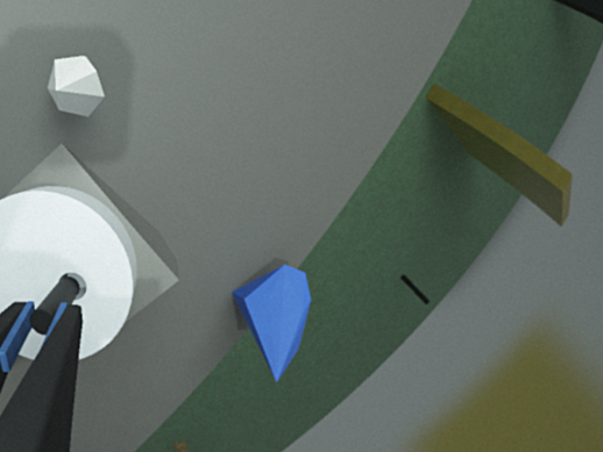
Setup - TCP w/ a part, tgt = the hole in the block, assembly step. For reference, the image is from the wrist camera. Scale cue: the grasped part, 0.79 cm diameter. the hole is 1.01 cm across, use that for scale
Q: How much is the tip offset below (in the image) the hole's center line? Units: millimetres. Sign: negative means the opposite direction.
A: +0.2

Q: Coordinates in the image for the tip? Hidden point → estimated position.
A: (69, 286)

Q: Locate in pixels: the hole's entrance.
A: (72, 286)

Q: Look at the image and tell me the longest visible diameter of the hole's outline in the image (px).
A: 30

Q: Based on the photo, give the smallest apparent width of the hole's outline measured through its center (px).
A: 27

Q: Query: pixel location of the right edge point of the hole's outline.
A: (86, 286)

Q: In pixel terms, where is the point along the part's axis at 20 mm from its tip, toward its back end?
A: (53, 308)

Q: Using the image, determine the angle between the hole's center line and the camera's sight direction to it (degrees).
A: 23

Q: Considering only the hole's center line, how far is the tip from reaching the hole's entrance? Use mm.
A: 0.1 mm

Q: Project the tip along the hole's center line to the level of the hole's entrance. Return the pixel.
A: (69, 286)

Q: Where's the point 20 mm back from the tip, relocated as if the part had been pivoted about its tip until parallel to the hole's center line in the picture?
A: (53, 308)
